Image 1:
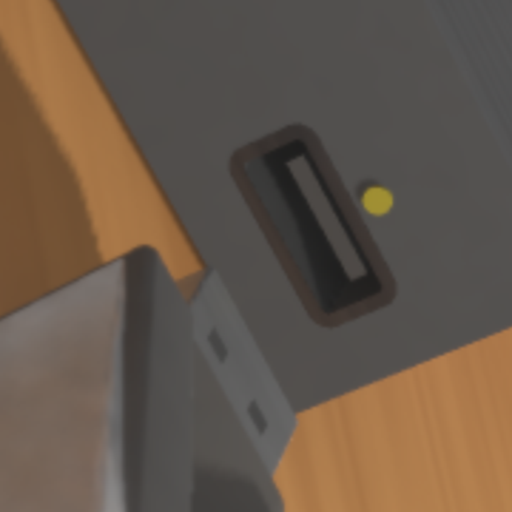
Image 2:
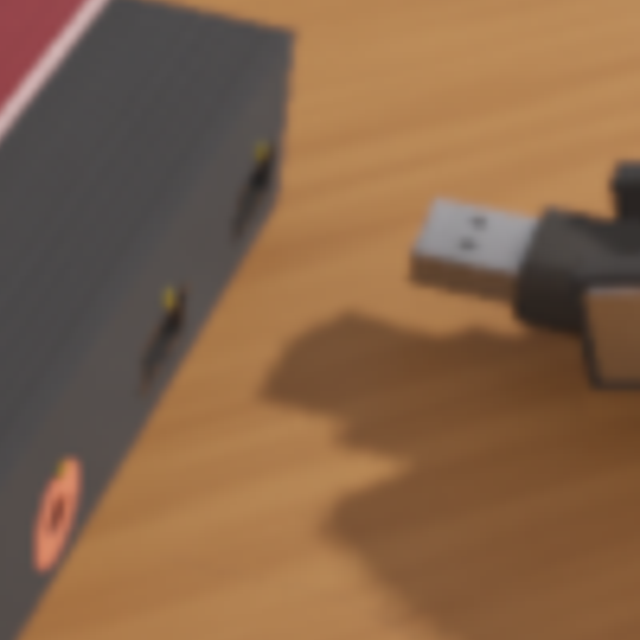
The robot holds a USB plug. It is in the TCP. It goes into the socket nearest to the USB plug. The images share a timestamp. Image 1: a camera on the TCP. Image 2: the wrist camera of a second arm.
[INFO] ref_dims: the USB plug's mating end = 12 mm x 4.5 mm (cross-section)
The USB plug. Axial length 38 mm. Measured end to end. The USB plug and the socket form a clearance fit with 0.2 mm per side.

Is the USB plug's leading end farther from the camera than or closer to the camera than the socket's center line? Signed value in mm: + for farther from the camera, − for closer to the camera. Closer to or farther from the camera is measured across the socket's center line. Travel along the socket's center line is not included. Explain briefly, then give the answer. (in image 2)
Image 2: leading end at x=421, y=240, socket at x=254, y=191
Image 1: leading end at x=227, y=356, socket at x=313, y=227
Let g be the gap along the axis, d the offset away from image 2's camera, and s the offset downward in image 2
s ≈ 0.9 mm
In image 2 it looks 19.1 mm out along the axis: 0.98 g + 0.21 d = 19.1
In image 1 it looks 9.8 mm out along the axis: 0.44 g + 0.81 d + 0.39 s = 9.8
Solving: g = 19.2 mm, d = 1.2 mm
=> 1.2
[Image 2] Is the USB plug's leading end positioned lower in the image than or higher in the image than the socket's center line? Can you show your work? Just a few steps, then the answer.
Leading end at x=421, y=240, socket at x=254, y=191
Gap along the axis ≈ 19.3 mm
Pushed straight in, it lands at x=254, y=199
Its miss has a component of 8.0 px down in the image
Scale that way ≈ 8.9 px/mm
Offset = 8.0 / 8.9 = 0.9 mm
=> Lower
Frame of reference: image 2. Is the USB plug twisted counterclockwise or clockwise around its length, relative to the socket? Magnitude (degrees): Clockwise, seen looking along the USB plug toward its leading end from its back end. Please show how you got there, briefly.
Across its leading end, its midline runs from x=419, y=258 to x=422, y=223
Matched to the socket, that would run from x=419, y=257 to x=422, y=223
So it's rolled about 1° clockwise
=> Clockwise, 1°
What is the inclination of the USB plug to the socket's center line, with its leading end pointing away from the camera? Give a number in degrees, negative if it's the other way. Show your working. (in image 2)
If it were straight, the USB plug would be seen about 81° from end-on
It's seen about 81° from end-on
Its back end leans 81 - 81 = 0°
=> 0
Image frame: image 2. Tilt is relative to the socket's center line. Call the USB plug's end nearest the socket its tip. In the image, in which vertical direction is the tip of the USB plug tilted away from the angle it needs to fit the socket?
Down
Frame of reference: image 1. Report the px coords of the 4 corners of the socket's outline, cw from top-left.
x=241, y=164, x=301, y=136, x=384, y=290, x=325, y=315
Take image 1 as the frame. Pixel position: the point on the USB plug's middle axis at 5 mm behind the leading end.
x=209, y=389
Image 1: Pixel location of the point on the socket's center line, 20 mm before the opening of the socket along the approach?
x=239, y=345
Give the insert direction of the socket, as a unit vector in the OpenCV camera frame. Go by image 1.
[0.28, -0.47, 0.84]
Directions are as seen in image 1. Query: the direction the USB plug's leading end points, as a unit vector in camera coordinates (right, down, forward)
[0.24, -0.47, 0.85]
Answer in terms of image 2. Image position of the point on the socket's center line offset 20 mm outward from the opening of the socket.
x=427, y=233
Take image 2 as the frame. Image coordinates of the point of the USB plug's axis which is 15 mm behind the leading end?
x=556, y=268
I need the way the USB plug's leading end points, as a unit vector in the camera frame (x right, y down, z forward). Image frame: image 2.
[-0.93, -0.17, 0.32]
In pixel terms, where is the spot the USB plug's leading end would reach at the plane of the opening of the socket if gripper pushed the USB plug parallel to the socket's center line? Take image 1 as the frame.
x=299, y=242
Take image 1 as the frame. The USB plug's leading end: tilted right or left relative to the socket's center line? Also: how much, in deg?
Left, 2°
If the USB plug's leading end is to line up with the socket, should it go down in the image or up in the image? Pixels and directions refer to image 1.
Up
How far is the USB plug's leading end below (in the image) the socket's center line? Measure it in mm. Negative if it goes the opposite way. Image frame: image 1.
1.2
